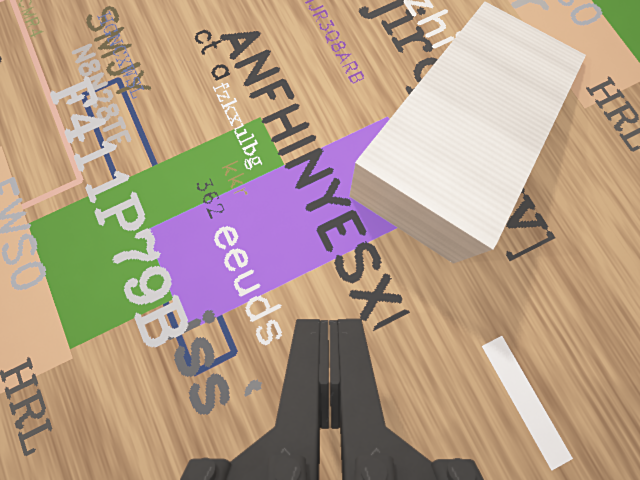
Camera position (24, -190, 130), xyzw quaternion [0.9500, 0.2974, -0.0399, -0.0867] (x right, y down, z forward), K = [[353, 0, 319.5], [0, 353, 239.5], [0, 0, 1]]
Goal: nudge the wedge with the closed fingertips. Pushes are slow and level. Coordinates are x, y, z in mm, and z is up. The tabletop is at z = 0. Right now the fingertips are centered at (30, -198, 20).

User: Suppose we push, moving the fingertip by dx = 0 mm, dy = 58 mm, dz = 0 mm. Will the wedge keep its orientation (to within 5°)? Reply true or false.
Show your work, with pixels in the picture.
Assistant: The push goes from (329, 341) to (431, 190).
In the picture, it goes mostly up.
The center of mass is at (460, 140). Projected to the push's height, it's at (470, 128).
The push's line passes through the center of mass.
Pushing up, through the center of mass, slides it with almost no turn.
Answer: true
